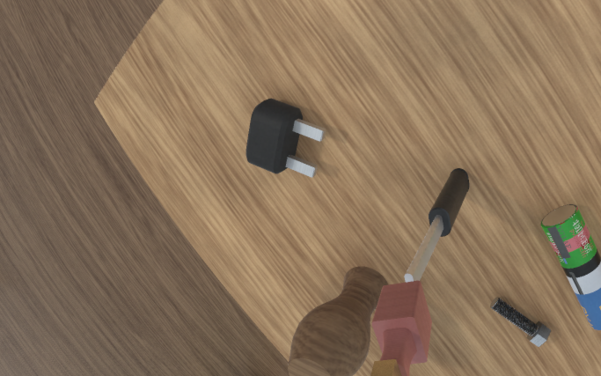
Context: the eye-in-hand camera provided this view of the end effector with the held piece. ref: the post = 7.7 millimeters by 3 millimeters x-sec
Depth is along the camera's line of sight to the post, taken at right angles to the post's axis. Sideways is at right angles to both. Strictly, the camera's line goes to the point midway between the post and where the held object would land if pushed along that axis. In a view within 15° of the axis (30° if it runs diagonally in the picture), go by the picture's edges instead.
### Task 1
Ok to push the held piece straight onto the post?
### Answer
Not yet. Swing the held piece's tail end 8° to the left and 4° further from the camera, pivoting on its leading end. Roll it 4° clockwise, as seen from its tail end. Shift the held piece 2 mm to the left and 1 mm further from the camera. Then slide it straight on.
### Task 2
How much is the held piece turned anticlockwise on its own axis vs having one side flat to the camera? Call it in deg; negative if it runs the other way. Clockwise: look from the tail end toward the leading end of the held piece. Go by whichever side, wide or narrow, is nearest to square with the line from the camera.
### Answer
+24
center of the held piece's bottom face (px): [407, 304]
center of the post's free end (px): [409, 283]
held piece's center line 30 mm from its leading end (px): [394, 367]
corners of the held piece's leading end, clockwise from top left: [381, 285], [420, 279], [432, 323], [395, 327]
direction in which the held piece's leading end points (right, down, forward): [0.10, -0.41, 0.91]
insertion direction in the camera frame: [0.25, -0.42, 0.88]
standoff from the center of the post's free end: 13 mm
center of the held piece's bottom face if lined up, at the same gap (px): [399, 304]
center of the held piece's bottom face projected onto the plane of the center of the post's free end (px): [417, 283]
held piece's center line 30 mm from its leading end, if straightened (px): [378, 366]
